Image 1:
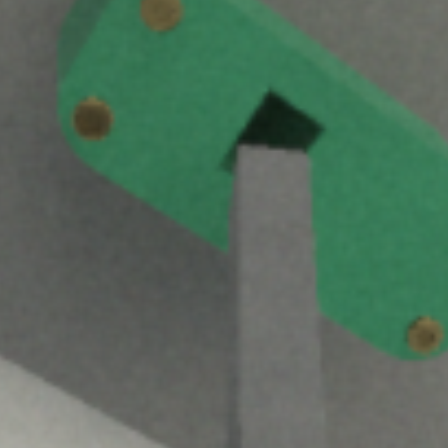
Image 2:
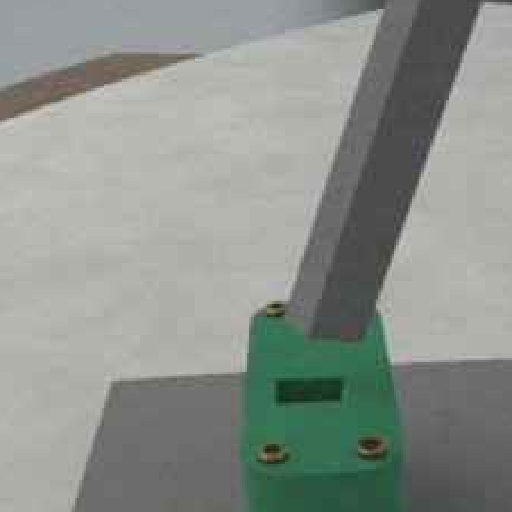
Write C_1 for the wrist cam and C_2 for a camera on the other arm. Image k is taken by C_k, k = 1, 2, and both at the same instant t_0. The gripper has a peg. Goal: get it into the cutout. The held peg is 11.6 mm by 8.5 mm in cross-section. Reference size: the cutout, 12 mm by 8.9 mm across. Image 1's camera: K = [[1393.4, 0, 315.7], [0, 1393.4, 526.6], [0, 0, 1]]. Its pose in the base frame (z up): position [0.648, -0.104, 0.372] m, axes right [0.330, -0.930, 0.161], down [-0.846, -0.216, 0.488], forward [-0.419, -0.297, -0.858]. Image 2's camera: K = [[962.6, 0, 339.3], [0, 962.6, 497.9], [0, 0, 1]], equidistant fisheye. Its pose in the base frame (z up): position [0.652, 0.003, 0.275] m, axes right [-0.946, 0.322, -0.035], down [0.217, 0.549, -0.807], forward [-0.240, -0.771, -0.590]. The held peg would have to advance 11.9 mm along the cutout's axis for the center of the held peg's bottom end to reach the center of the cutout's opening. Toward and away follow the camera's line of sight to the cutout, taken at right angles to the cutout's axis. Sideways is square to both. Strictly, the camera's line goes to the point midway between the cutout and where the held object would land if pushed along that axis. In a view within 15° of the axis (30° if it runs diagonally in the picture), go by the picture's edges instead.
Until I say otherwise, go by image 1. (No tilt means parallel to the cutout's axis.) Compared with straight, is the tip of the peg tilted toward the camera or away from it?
The tip is tilted 15° toward the camera.
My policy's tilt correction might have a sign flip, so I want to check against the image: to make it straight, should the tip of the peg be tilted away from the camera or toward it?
The tip should be tilted away from the camera.
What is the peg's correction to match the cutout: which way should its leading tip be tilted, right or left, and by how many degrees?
Left, 14 degrees
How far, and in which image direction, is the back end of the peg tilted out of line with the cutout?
14° to the left
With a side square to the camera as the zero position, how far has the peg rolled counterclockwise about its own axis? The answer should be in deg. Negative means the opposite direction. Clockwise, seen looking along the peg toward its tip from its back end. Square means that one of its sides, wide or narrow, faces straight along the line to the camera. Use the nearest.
-9
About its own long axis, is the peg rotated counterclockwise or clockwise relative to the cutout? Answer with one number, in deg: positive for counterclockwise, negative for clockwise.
+28
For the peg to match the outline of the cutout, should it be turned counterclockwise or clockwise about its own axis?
clockwise
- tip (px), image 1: [267, 187]
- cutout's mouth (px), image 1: [271, 147]
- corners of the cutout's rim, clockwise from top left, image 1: [269, 89], [324, 128], [272, 203], [218, 167]
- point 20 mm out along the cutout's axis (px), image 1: [293, 190]
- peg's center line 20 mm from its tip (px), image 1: [269, 291]
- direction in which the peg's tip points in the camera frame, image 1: [-0.04, -0.76, 0.65]
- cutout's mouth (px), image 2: [310, 389]
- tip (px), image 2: [323, 330]
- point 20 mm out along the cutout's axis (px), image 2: [304, 287]
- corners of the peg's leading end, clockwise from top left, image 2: [283, 318], [337, 323], [362, 343], [306, 339]
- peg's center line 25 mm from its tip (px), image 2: [367, 195]
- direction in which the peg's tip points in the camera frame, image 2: [-0.30, 0.83, 0.46]
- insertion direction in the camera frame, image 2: [0.04, 0.81, 0.59]
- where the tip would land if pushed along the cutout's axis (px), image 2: [325, 390]
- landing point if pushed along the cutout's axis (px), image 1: [255, 162]
